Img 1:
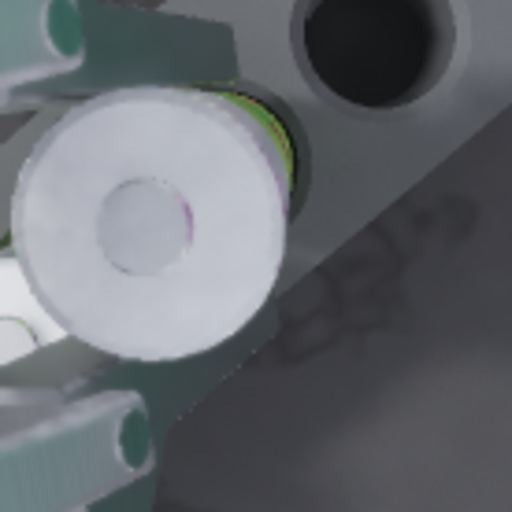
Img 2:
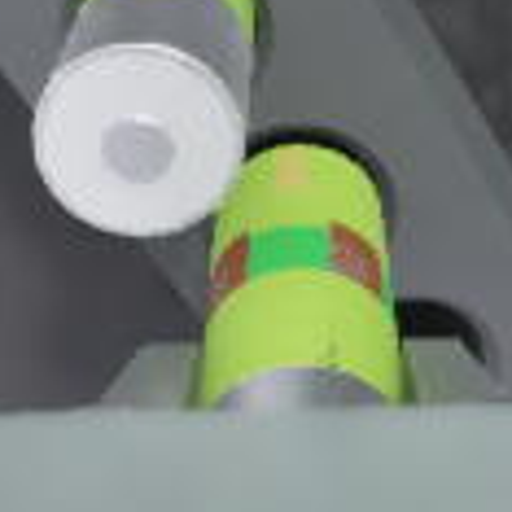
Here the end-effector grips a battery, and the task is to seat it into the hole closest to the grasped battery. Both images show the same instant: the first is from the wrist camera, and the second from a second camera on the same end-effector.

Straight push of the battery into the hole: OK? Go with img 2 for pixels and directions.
Yes. It's lined up and straight, so slide it straight in.
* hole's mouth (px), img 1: [221, 166]
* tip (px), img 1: [217, 166]
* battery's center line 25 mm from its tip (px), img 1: [201, 179]
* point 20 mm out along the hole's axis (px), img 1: [208, 176]
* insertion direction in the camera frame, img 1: [0.09, -0.08, 0.99]
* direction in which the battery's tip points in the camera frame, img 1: [0.09, -0.09, 0.99]
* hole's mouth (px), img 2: [297, 215]
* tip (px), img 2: [298, 217]
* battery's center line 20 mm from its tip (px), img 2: [300, 302]
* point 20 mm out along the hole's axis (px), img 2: [298, 298]
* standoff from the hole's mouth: 1.2 mm
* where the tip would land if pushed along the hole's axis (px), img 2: [298, 213]
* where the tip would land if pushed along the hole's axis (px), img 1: [218, 165]
